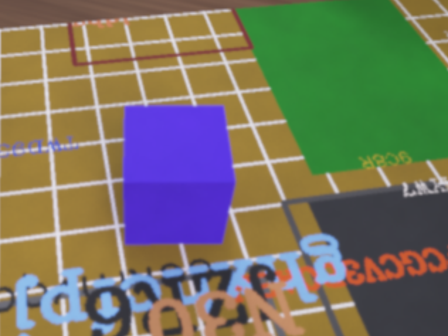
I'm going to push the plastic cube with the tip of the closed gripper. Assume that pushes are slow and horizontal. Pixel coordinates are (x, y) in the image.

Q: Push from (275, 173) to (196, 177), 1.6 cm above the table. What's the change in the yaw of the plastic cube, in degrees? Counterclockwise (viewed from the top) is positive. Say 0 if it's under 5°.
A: 0
